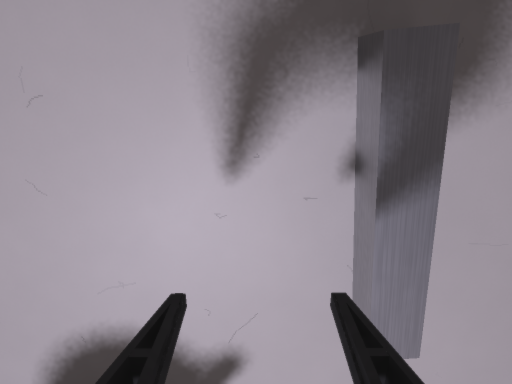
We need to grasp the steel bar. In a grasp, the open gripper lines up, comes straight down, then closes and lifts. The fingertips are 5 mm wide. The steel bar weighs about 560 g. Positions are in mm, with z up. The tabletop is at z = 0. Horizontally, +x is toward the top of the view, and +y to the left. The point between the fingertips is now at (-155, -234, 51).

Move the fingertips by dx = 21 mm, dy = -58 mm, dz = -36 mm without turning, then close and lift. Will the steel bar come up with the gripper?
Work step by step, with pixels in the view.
Open fingertips: (354, 192) and (468, 191)
Their height above the table: 15 mm
Way in: clear.
The fingers overlap it by 11 mm from their tips.
Width at the pads: 20 mm
Once gripped, the pads press on it head-on.
Weight: about 560 g
Center of mass: (391, 210), 9 mm horizontally from the middle of where it's gripped
The pads can hold that.
Answer: Yes
